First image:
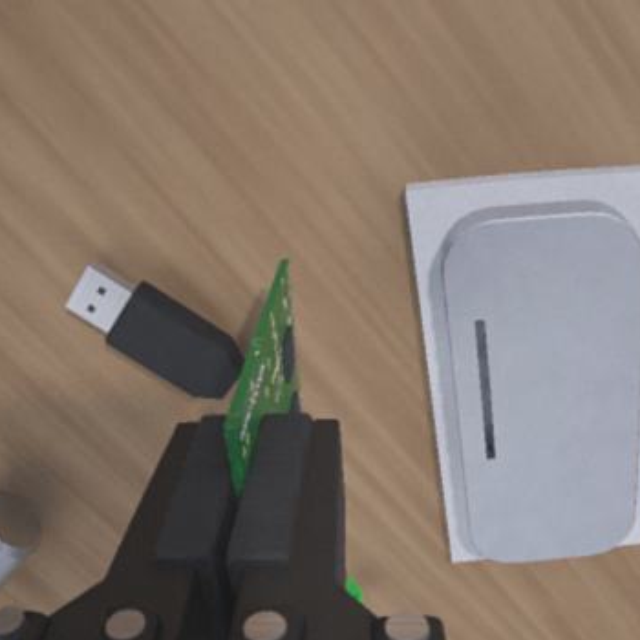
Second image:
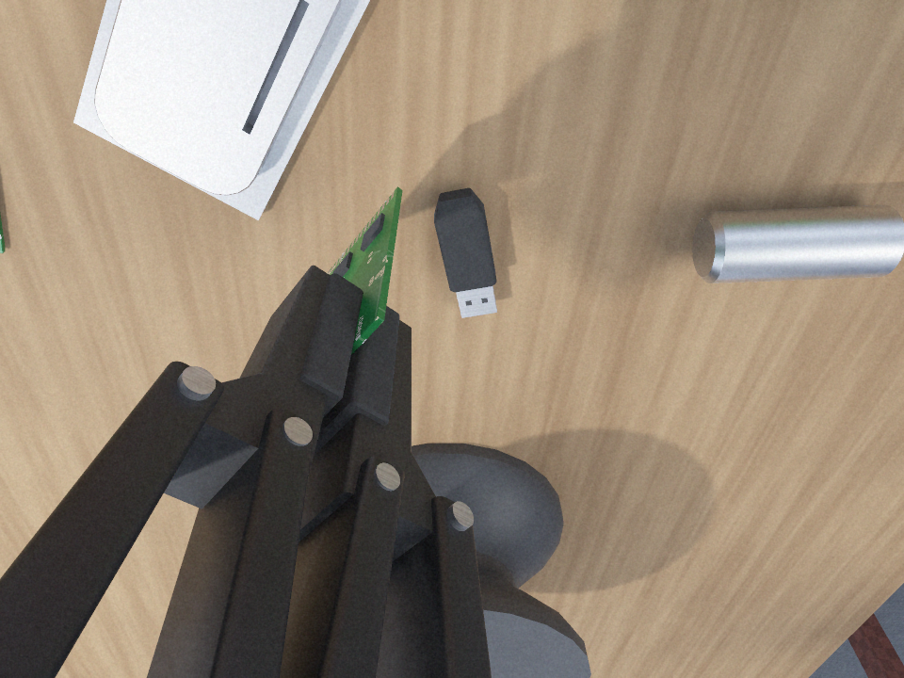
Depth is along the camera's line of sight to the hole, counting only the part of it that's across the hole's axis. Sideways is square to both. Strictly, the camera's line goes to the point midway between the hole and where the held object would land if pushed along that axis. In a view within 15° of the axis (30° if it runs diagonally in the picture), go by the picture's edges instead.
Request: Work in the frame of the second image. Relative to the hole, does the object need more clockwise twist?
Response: No.
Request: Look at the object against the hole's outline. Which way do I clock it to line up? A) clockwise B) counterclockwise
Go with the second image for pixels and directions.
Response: B
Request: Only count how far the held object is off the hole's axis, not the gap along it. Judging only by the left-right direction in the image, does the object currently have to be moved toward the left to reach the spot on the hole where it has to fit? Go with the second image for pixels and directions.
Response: Yes
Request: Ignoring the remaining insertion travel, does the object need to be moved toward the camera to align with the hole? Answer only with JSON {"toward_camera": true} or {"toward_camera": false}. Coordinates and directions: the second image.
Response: {"toward_camera": true}
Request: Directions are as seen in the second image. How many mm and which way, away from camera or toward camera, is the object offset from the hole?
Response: 24.9 mm away from the camera.
